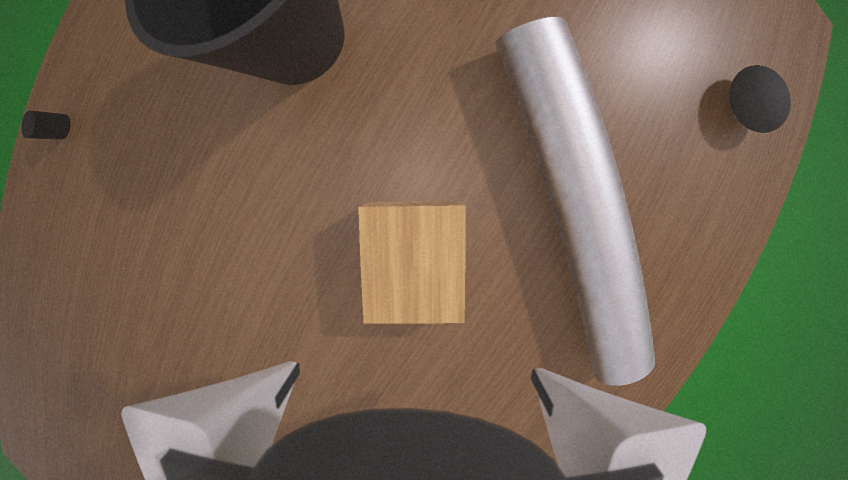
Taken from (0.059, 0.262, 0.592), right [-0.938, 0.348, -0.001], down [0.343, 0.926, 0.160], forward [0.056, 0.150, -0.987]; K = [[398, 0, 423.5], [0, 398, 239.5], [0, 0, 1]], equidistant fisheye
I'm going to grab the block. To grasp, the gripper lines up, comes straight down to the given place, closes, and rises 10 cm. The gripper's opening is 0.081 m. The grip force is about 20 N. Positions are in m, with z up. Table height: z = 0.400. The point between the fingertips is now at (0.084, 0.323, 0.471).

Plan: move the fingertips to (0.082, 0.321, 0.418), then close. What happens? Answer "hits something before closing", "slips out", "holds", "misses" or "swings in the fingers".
holds

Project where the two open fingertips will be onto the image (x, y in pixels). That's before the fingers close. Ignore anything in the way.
(334, 310) and (506, 314)

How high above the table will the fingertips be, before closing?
0.018 m

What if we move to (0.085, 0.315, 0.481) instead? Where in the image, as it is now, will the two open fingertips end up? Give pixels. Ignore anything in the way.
(278, 361) and (530, 369)

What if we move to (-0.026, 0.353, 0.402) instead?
(559, 285) and (683, 284)

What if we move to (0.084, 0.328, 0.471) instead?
(305, 379) and (534, 385)
